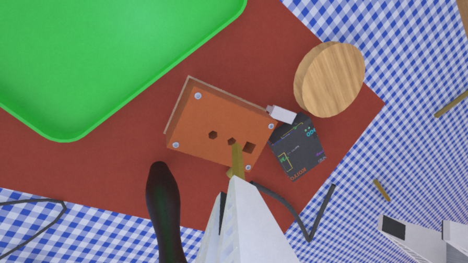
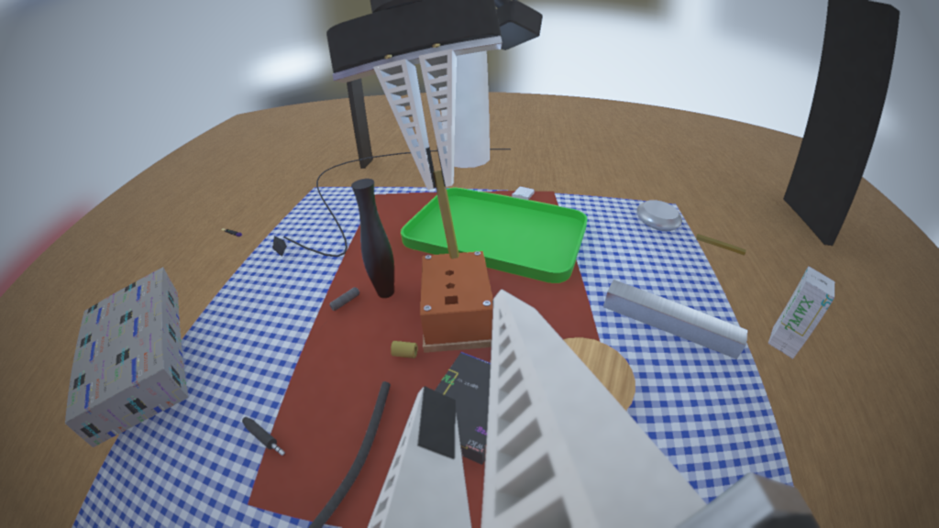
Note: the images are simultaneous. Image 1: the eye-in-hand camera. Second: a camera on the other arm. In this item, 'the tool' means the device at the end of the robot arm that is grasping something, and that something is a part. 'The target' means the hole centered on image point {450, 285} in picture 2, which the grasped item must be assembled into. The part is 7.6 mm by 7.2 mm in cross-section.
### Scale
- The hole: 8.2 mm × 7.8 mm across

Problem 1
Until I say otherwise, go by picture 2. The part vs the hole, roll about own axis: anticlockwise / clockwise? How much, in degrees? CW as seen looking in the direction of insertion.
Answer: Unclear from this view: somewhere between 8.0° clockwise and 22.0° anticlockwise. I'd look again from closer, or from another side.
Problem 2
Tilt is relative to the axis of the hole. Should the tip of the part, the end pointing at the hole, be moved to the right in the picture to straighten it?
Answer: No
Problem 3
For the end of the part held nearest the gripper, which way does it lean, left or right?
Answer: left
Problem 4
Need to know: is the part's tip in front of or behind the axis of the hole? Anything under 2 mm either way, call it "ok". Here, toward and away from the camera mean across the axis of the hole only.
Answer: Behind
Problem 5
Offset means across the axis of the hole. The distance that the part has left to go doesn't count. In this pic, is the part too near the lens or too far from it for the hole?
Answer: Too far
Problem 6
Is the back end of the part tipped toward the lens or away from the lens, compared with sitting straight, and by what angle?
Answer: Away from the lens, 13.2°
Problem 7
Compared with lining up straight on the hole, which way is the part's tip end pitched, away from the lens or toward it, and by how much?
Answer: Toward the lens, 13.2°
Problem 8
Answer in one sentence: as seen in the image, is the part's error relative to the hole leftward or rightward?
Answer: Its error is rightward.
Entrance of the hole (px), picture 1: x=231, y=141
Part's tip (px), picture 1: x=236, y=146
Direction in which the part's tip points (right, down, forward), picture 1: [-0.02, -0.41, 0.91]
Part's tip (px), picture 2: x=454, y=257
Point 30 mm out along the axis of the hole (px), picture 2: x=447, y=254
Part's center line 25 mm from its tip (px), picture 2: x=448, y=226
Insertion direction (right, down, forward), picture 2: [0.04, 0.83, 0.55]
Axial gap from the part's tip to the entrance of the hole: 23.2 mm
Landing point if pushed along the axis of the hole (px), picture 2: x=456, y=281
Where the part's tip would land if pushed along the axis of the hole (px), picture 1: x=228, y=134
